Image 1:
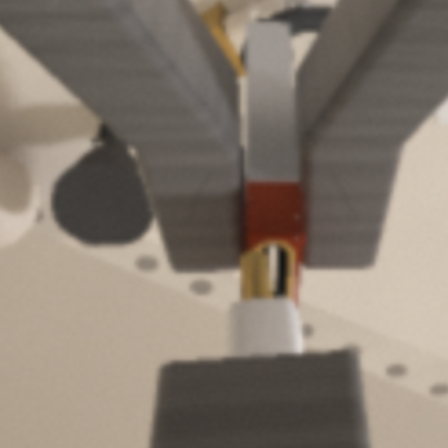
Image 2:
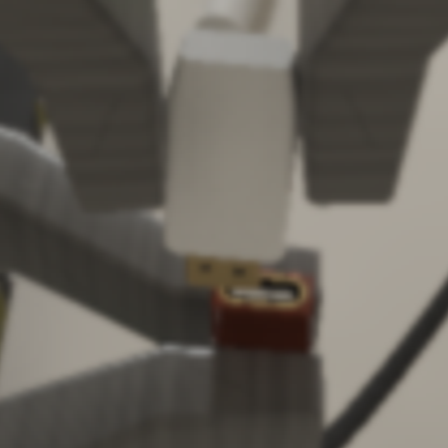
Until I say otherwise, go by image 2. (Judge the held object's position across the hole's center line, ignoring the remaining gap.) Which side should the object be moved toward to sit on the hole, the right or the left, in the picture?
right

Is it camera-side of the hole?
Yes.

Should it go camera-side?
No.

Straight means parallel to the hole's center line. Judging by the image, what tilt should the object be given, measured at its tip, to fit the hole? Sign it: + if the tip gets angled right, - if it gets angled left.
4.5°

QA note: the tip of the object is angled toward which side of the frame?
Left

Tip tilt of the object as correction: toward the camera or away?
As correction, the tip should be tilted 4.7° away from the camera.

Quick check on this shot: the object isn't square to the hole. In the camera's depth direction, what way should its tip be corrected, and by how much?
Away from the camera, 4.7°

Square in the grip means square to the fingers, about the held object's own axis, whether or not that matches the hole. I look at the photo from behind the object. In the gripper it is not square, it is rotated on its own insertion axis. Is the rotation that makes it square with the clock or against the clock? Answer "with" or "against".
against

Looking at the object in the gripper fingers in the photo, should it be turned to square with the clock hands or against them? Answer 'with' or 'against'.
against
